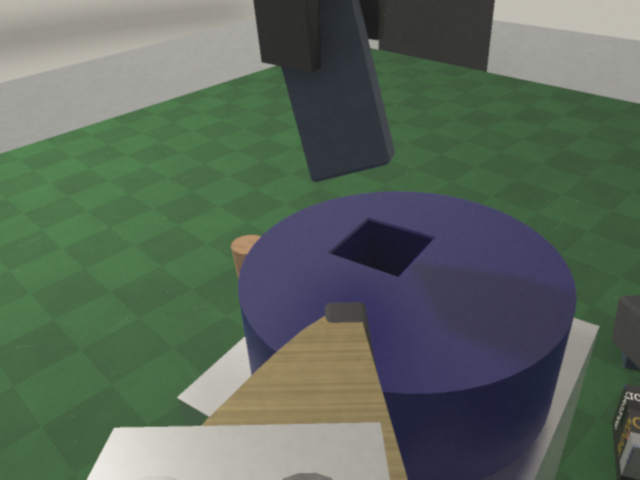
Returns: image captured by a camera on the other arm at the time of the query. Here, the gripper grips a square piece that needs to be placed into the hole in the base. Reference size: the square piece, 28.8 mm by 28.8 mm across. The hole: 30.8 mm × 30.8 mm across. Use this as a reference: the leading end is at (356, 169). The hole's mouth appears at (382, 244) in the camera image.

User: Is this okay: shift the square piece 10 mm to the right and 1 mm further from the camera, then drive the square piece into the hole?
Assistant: No. Swing the square piece's top 13.8° to the right and 21.1° nearer to the camera, pivoting on its leading end. Roll it 26.5° clockwise, as seen from its top. Then make that move, and push it straight in.
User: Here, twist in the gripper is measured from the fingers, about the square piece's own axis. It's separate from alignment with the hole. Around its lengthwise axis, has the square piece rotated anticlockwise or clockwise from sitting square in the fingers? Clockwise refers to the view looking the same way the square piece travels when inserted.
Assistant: Anticlockwise
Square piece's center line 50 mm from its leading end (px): (322, 34)
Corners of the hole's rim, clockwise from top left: (330, 252), (368, 218), (433, 237), (398, 275)
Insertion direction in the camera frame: [0.06, 0.83, 0.55]
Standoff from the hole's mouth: 35 mm
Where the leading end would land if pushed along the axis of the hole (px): (357, 246)
